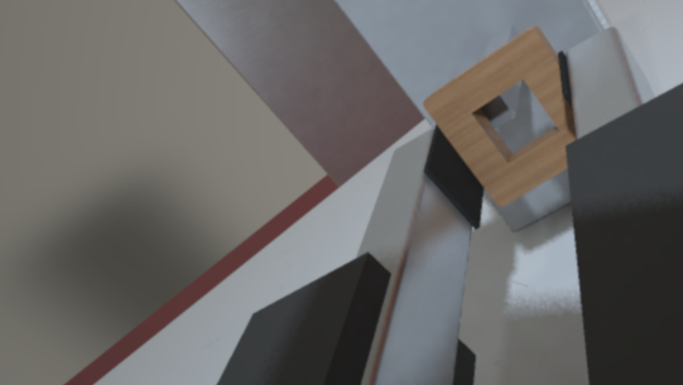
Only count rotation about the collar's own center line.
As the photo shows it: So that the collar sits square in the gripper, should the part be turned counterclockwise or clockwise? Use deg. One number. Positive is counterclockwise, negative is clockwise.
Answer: -3
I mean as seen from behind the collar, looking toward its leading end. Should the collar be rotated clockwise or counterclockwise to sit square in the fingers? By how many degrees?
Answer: Clockwise, 3°
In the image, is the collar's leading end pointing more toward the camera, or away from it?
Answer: Away
